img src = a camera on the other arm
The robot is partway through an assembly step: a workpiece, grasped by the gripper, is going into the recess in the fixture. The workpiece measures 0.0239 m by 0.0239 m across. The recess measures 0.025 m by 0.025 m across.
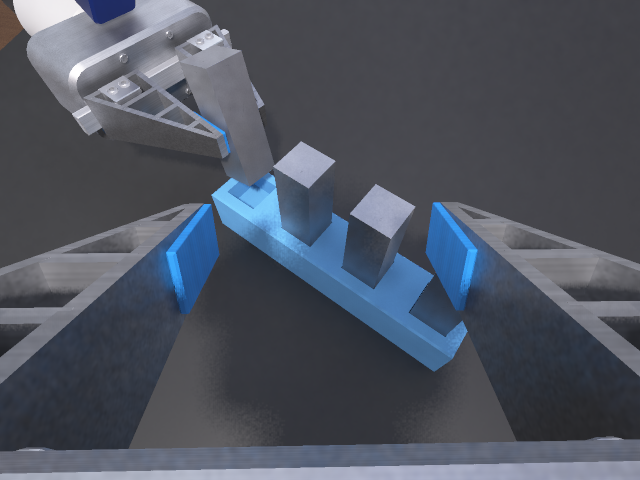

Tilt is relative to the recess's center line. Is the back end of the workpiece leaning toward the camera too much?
No
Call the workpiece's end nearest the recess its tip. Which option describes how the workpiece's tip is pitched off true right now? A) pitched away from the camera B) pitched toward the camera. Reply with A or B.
B
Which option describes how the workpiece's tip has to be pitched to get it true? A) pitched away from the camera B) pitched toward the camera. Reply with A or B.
A
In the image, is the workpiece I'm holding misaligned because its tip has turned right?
Yes
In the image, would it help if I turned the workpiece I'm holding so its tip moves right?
No
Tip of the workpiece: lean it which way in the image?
Left
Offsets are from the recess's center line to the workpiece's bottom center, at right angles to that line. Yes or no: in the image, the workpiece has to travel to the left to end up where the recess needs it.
Yes
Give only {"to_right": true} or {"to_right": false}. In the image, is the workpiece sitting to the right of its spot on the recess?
{"to_right": true}
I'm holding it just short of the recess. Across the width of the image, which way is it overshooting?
To the right.
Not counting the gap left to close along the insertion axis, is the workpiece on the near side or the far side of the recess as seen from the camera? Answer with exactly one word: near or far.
far
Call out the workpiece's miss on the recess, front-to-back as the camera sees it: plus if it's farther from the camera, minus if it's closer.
+2 mm
